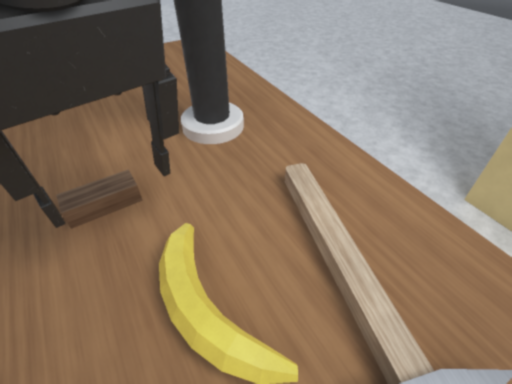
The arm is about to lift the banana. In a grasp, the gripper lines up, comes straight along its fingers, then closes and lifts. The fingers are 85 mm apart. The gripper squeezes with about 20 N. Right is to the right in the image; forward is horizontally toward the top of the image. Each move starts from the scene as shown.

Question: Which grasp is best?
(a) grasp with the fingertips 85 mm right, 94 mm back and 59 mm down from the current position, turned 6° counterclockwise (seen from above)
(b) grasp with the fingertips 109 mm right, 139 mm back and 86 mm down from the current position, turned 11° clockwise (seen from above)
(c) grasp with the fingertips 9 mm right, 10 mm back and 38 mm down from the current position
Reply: (a)
